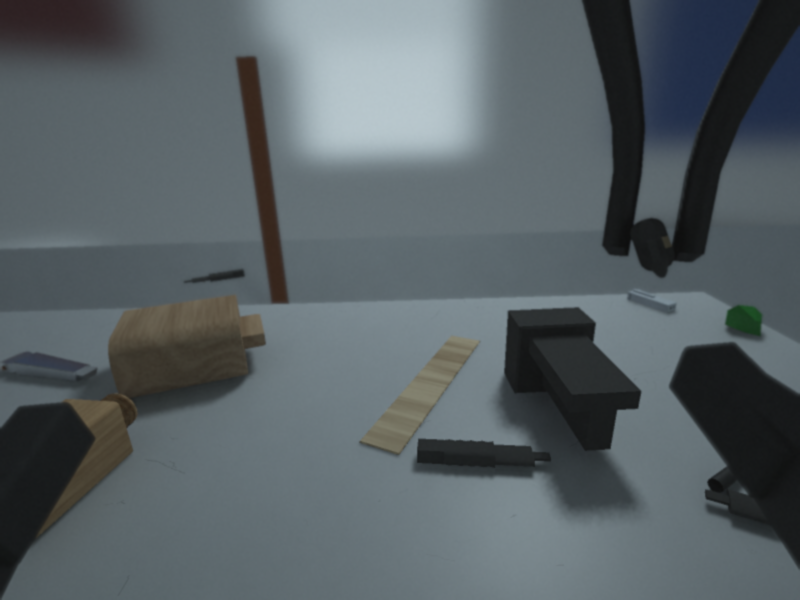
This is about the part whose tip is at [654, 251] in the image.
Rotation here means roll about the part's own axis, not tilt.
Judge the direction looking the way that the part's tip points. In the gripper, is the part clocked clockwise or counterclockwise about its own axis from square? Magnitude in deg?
25° clockwise

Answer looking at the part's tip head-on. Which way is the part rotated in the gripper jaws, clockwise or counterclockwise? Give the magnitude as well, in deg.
25° counterclockwise

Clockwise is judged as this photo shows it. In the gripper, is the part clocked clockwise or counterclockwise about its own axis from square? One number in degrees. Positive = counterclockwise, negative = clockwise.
+25
